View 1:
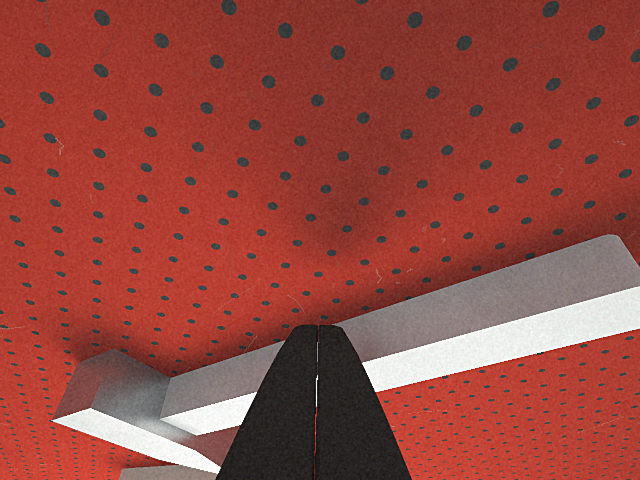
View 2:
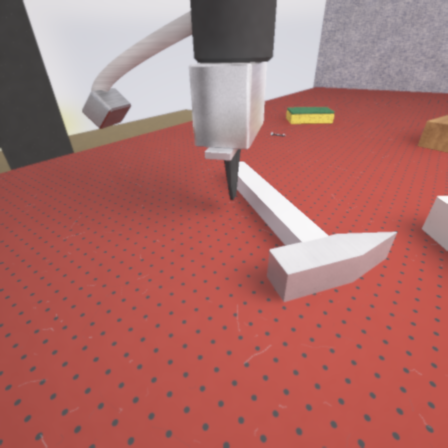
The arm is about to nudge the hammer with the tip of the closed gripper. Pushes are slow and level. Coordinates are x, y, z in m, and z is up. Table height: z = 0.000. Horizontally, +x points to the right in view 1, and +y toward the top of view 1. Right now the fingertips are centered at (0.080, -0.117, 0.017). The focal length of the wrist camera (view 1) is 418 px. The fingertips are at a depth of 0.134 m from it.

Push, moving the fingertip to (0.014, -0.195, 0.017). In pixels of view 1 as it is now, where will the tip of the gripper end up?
(175, 417)

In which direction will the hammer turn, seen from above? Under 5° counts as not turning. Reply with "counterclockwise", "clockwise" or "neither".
clockwise

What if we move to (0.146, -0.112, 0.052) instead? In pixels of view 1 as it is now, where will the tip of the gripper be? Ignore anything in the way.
(577, 443)

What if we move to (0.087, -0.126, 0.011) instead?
(341, 326)

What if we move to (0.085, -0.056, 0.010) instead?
(342, 157)

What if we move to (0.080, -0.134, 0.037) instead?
(317, 412)

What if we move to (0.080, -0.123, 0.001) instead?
(319, 298)
